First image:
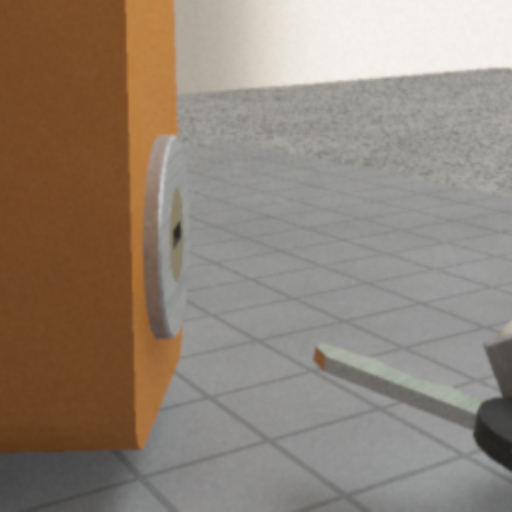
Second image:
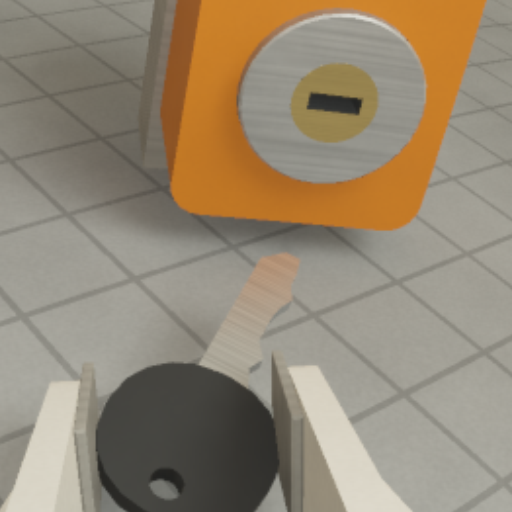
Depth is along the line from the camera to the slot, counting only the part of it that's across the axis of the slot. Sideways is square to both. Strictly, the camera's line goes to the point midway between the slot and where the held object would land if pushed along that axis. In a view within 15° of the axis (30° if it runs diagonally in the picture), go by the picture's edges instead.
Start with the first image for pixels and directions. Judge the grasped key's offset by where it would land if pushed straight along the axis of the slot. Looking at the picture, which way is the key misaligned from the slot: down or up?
Down
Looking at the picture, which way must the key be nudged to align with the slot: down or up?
Up
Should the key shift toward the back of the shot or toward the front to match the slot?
Toward the back
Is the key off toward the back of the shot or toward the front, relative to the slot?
Toward the front
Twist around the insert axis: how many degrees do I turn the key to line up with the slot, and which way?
5°, counterclockwise
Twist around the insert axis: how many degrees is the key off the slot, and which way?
5°, clockwise
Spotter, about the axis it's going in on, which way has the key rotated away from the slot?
Clockwise
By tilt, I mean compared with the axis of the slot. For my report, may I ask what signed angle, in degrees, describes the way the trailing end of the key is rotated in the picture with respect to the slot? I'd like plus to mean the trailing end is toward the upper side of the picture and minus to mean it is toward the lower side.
-18°
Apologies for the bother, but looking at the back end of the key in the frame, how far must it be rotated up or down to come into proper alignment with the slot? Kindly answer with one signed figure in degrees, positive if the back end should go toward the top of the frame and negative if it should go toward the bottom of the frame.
+18°
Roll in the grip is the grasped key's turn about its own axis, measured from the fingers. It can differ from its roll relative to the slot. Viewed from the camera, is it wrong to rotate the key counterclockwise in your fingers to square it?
No
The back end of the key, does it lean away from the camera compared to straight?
No
